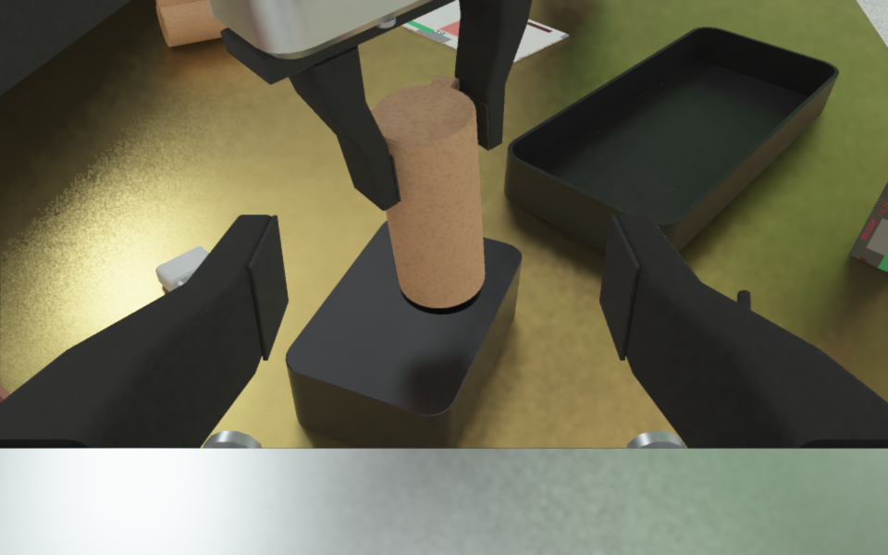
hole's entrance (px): (440, 285)
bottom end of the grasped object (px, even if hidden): (441, 276)
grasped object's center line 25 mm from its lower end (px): (435, 224)
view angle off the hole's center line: 47 degrees
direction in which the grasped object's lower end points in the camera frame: [0.08, 0.68, 0.73]
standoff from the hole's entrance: 29.1 mm
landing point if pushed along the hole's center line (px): (440, 332)
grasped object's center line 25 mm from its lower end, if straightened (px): (443, 221)
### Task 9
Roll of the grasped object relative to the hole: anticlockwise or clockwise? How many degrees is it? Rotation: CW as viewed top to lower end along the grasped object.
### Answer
anticlockwise, 1 degree
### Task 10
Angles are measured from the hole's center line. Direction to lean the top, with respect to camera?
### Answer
Away from the camera.
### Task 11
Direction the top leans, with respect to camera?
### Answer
Toward the camera.
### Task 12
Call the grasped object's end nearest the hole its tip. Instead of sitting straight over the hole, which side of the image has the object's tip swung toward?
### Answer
Right
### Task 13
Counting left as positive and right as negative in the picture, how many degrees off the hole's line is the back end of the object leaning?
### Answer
6°
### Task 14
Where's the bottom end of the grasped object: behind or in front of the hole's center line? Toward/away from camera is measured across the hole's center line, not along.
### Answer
in front
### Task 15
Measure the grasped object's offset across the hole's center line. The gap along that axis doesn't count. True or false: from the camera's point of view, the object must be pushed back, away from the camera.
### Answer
True
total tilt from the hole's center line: 7 degrees
